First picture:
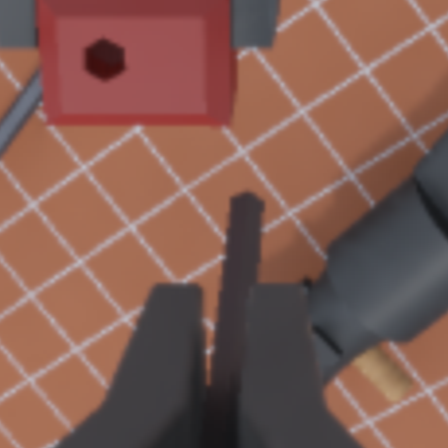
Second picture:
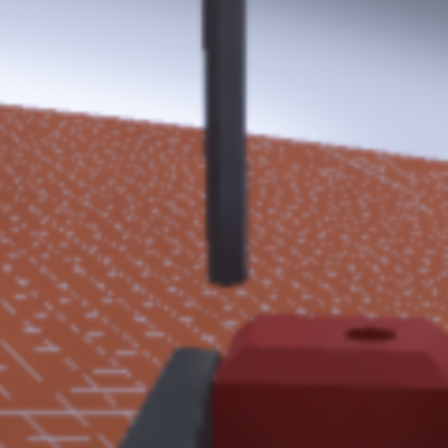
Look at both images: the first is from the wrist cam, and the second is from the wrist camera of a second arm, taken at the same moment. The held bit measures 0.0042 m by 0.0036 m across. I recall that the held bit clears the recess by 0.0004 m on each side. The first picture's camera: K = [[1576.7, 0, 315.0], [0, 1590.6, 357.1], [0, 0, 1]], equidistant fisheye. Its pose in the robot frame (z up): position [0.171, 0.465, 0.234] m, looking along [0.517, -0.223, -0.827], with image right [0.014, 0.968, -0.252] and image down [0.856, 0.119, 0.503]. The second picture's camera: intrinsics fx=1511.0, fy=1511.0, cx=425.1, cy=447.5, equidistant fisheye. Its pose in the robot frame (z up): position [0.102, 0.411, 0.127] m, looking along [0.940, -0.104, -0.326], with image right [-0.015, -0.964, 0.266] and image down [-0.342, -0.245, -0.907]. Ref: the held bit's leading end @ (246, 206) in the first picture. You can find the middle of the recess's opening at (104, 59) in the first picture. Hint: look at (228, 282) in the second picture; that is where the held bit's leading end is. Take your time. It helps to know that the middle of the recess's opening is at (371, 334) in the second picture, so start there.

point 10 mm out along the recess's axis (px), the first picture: (90, 96)
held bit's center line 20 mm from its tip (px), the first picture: (238, 292)
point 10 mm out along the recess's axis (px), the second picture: (373, 220)
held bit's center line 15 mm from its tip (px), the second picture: (225, 129)
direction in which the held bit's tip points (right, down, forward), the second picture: [-0.02, 0.93, 0.37]
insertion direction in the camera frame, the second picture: [-0.03, 0.94, 0.34]
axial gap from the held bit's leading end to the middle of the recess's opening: 0.2 mm
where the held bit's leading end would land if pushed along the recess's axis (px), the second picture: (228, 284)
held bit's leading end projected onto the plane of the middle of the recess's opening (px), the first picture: (246, 206)
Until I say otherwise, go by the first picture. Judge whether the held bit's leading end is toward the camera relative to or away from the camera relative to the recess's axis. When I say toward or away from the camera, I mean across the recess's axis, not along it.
away
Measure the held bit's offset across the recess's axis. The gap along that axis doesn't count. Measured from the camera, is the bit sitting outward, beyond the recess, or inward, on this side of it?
Outward
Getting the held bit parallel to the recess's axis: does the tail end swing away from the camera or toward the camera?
away
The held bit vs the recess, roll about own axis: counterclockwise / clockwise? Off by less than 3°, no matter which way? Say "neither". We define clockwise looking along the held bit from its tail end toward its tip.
clockwise
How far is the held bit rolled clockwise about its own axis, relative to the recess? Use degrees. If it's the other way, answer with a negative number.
7
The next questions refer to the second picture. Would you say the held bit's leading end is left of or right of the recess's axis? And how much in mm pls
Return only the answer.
13.0 mm left
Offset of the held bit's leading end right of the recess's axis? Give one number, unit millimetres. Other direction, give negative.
-13.0
